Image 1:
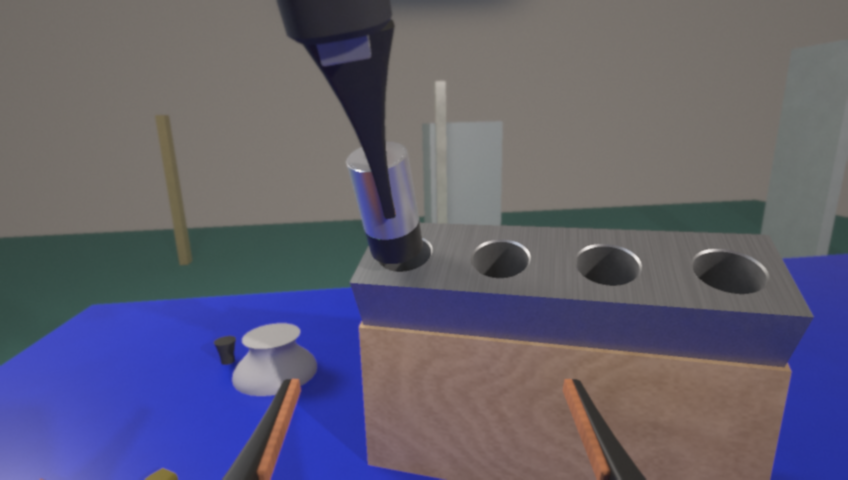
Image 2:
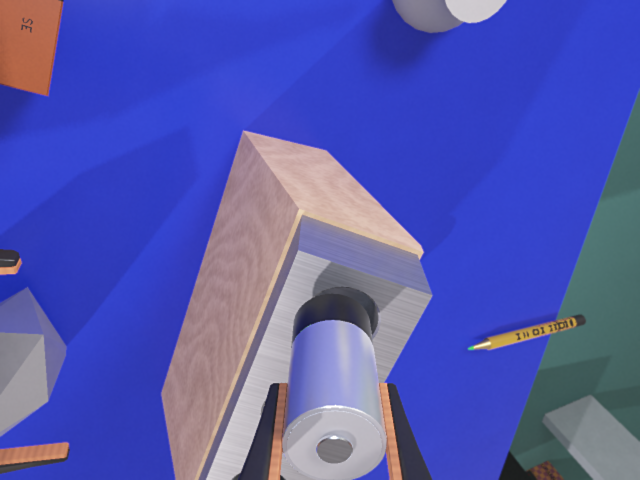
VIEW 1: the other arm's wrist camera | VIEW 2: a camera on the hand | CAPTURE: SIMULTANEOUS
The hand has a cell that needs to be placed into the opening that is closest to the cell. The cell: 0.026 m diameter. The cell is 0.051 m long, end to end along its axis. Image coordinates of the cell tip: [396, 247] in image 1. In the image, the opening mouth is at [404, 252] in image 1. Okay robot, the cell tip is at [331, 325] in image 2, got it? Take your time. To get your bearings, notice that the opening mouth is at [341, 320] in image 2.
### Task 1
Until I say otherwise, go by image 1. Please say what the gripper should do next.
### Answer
Shift the cell 0.0033 m to the right and 0.0033 m further from the camera. Then slide it straight in.
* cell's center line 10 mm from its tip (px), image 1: [393, 230]
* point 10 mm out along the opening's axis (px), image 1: [401, 237]
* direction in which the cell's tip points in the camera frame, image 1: [0.13, 0.78, 0.61]
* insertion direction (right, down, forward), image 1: [0.13, 0.78, 0.61]
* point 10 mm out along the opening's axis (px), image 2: [342, 338]
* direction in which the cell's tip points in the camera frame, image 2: [0.00, -0.42, 0.91]
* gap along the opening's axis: 0.0073 m
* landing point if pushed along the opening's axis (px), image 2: [331, 313]
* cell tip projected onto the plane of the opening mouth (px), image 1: [399, 258]
